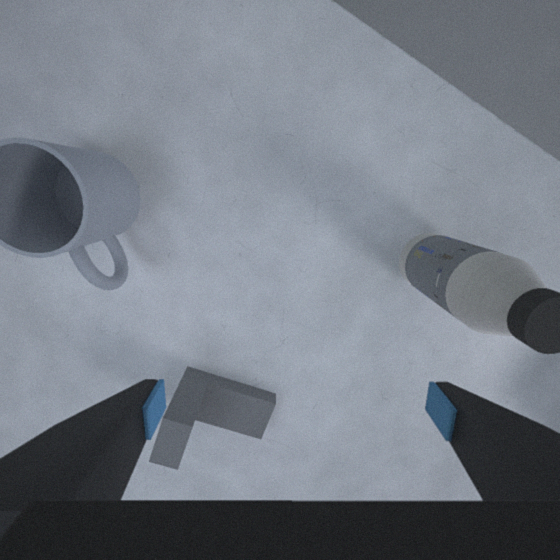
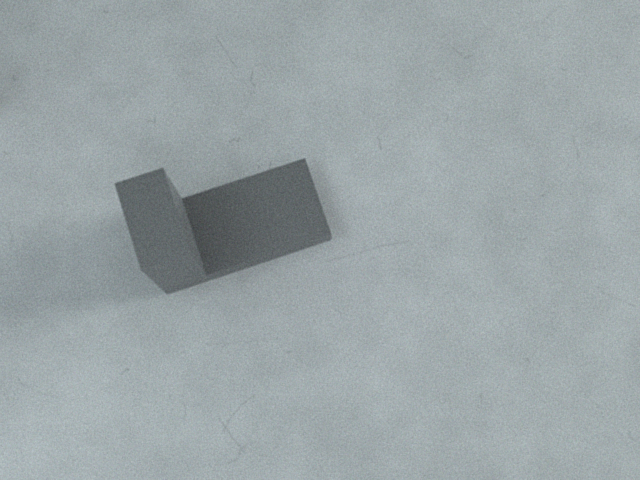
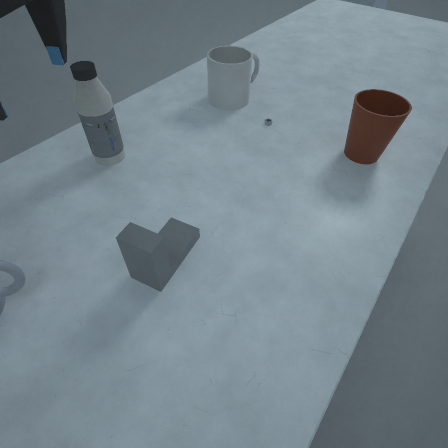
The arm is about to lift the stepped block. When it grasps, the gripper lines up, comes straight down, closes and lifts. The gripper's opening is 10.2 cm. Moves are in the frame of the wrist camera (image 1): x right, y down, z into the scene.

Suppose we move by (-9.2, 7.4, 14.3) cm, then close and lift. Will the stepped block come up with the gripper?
Yes.

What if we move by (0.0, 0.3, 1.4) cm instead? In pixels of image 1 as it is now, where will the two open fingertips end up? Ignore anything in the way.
(176, 390) and (412, 392)

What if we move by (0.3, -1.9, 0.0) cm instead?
(172, 344) and (433, 347)

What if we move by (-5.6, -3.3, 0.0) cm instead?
(20, 308) and (284, 311)

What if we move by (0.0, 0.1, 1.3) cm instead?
(176, 385) and (413, 387)
